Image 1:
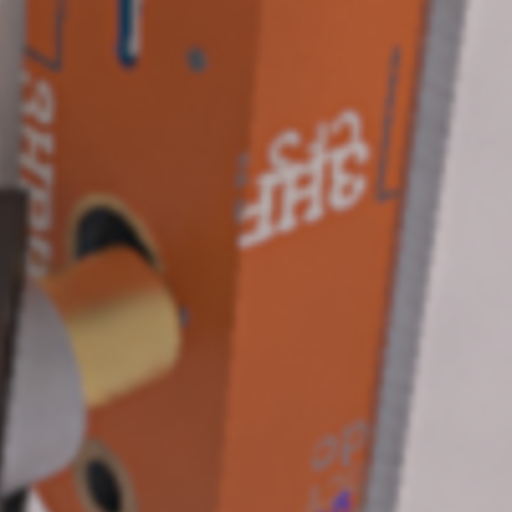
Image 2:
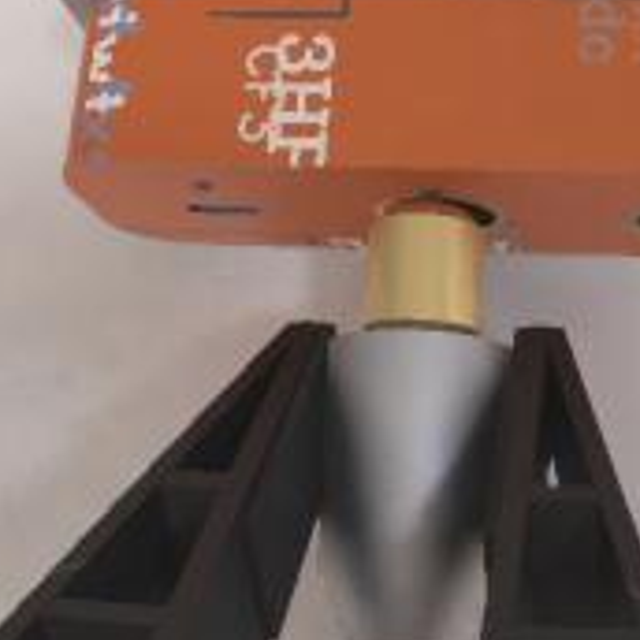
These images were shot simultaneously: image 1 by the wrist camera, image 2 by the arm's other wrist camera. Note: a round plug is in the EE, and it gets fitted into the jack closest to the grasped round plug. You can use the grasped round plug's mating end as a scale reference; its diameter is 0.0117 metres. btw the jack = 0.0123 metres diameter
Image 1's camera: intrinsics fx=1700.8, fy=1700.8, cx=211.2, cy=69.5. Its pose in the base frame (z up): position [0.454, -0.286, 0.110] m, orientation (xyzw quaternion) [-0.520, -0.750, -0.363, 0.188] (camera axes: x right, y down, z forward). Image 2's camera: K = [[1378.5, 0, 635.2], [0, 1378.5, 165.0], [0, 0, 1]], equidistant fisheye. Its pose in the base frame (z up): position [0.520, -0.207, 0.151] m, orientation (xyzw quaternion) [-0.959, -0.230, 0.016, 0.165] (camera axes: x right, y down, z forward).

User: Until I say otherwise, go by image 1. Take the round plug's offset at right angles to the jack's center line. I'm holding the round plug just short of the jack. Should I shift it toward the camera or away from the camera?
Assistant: I should shift it away from the camera.
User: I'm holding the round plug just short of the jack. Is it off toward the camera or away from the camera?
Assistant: It's off toward the camera.
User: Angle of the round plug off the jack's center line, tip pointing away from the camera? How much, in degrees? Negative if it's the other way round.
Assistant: 0
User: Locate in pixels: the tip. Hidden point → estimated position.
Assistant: [149, 307]
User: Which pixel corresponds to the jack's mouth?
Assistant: [115, 270]
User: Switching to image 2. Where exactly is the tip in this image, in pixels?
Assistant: [427, 214]
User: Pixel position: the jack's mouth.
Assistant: [440, 215]
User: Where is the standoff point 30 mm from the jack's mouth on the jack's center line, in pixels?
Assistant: [427, 496]
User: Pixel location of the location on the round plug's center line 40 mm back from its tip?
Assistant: [411, 612]
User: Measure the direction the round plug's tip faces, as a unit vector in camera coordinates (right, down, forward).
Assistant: [0.01, -0.95, 0.33]
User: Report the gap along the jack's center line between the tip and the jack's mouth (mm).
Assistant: 2.0 mm
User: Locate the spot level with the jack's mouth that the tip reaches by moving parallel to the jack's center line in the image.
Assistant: [428, 195]
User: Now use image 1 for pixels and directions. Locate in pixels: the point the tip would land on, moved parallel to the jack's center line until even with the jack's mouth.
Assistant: [167, 300]
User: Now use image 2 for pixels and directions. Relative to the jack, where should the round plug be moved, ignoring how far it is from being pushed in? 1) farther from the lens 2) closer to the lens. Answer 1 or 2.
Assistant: 1
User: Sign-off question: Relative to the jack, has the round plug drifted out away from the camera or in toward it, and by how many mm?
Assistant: In toward the camera, 7.0 mm
